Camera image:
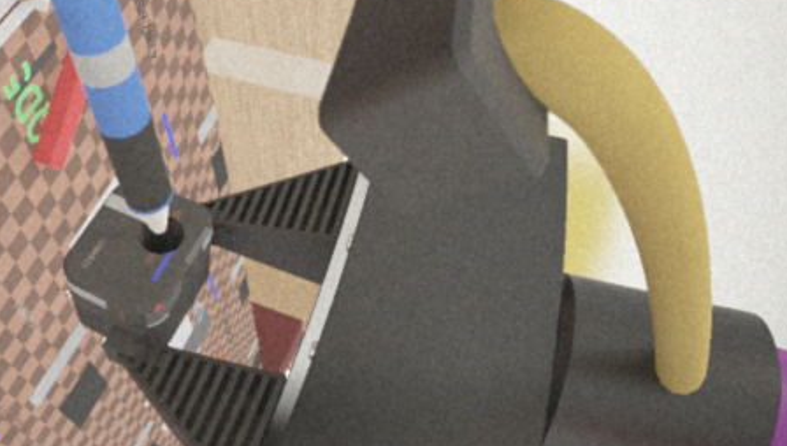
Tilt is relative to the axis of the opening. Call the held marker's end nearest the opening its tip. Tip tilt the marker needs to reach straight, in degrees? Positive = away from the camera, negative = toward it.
+4°
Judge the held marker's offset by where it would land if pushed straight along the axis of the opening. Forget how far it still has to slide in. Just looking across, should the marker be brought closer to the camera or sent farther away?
farther away
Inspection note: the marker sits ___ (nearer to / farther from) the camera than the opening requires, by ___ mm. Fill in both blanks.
Nearer to, 2.4 mm
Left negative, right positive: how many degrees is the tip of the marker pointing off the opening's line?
9°
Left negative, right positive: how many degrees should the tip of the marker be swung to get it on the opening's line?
-9°
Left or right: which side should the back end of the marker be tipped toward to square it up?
Right
